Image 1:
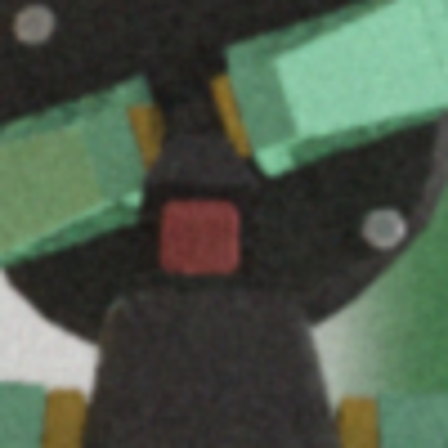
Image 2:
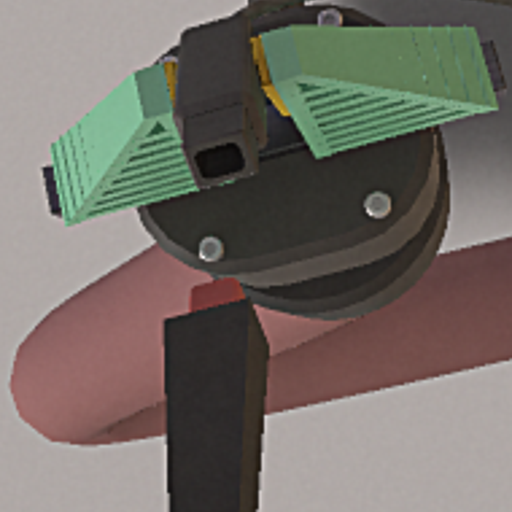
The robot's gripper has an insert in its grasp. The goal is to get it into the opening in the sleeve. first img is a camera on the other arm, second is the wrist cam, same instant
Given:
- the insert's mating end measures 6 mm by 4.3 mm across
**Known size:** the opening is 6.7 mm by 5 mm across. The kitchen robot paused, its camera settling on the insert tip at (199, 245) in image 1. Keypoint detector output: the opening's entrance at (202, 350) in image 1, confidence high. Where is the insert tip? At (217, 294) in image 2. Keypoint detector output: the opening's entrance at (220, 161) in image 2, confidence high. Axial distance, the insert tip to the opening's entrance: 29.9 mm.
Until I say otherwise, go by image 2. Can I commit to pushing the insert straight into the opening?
Yes. It's lined up and straight, so slide it straight in.

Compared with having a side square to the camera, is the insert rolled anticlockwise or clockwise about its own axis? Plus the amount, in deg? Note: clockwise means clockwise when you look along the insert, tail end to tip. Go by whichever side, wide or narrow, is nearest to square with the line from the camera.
19° anticlockwise

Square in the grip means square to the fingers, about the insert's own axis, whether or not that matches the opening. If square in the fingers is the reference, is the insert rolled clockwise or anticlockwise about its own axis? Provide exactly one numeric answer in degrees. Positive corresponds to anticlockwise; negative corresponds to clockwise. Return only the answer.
21

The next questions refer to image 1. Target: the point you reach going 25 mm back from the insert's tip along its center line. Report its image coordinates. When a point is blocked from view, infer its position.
(198, 187)

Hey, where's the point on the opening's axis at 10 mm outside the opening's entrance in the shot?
(201, 310)

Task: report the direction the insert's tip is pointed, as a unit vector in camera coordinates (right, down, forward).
[0.07, -0.04, -1.00]

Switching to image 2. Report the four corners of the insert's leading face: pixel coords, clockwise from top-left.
(187, 287), (236, 274), (248, 302), (199, 314)

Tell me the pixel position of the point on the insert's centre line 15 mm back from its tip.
(215, 384)

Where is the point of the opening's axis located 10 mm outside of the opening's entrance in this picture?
(219, 200)

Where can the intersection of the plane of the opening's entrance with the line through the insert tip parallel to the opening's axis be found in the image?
(219, 160)

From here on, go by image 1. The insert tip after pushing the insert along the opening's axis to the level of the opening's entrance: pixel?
(203, 349)

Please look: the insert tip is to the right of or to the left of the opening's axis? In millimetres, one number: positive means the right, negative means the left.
0.0

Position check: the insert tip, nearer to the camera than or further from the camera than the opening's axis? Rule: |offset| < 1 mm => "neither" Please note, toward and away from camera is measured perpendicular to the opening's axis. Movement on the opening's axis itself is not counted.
neither
